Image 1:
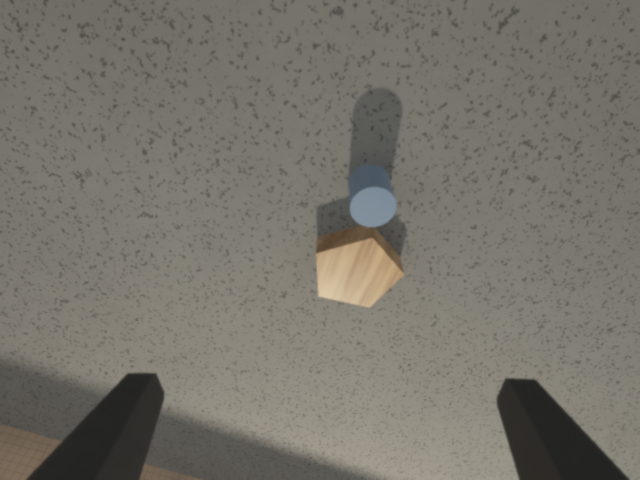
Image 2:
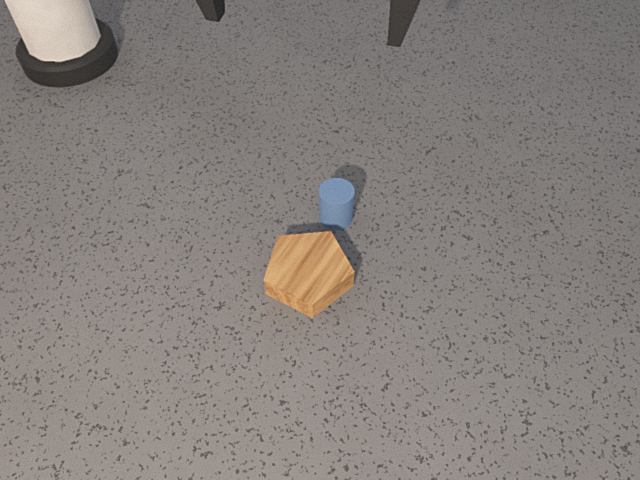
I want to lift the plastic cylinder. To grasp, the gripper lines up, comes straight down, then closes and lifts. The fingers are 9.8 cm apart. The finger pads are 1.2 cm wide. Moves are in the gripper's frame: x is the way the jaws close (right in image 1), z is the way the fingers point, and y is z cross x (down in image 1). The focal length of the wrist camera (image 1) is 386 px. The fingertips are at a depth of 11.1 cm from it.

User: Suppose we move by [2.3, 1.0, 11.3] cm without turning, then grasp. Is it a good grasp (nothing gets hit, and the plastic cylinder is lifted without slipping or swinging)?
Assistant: No.

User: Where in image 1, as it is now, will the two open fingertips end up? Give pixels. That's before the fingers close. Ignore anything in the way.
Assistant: [282, 210] and [464, 211]
